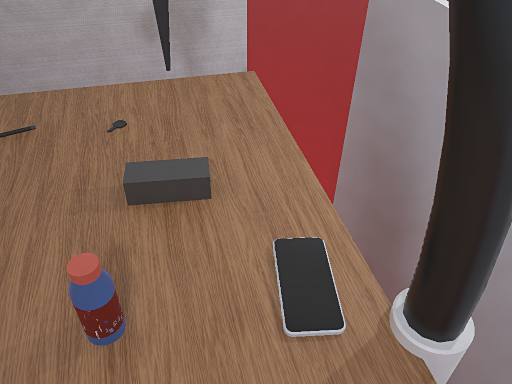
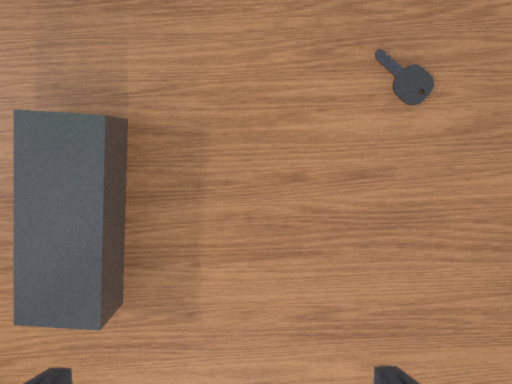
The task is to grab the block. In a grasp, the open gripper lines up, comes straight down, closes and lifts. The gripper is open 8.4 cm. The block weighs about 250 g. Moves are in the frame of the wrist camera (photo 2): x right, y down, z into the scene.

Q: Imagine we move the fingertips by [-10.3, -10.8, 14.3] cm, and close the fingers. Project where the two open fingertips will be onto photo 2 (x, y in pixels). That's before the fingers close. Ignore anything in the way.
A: [2, 99] and [139, 98]

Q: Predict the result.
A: The fingers miss it, and close on air.

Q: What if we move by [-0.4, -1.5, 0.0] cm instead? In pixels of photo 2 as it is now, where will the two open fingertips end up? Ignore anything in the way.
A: [58, 324] and [359, 323]
